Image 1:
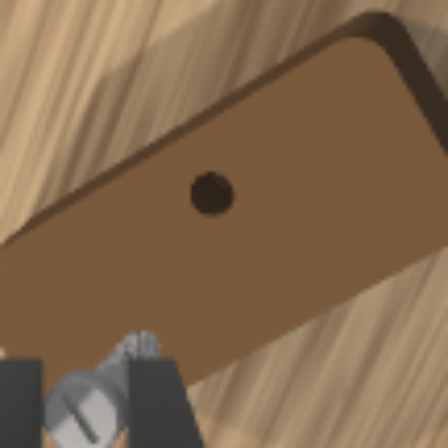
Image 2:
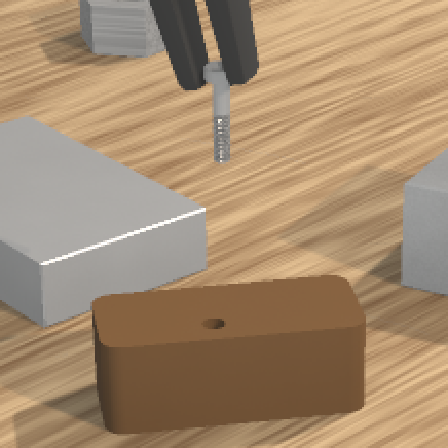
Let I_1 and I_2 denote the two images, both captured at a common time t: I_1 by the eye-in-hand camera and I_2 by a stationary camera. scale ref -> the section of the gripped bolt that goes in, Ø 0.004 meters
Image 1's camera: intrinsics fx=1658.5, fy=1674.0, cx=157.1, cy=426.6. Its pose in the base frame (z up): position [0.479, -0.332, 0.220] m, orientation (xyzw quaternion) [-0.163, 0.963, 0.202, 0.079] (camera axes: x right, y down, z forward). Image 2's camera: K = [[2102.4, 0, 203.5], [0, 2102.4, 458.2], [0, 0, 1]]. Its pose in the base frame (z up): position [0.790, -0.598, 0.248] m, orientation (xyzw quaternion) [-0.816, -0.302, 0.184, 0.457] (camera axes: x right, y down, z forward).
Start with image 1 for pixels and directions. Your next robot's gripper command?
Move the gripped bolt 7 mm up in the image. Then slide it straight in.
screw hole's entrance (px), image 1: (212, 194)
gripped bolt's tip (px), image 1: (142, 347)
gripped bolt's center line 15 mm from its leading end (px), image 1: (102, 392)
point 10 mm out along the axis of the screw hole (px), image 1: (196, 215)
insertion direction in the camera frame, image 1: [0.22, -0.36, 0.91]
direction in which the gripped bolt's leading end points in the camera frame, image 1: [0.24, -0.33, 0.91]
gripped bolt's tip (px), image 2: (222, 159)
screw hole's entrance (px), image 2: (213, 323)
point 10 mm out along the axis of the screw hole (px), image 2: (212, 284)
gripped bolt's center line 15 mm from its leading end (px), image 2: (221, 98)
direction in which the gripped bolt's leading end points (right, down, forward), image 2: [0.02, 0.83, 0.55]
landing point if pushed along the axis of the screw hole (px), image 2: (225, 311)
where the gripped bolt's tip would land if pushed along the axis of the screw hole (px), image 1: (211, 248)
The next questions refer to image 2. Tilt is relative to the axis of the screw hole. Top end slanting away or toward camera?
toward
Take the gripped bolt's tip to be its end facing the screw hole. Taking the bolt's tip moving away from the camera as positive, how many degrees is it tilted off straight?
2.4°
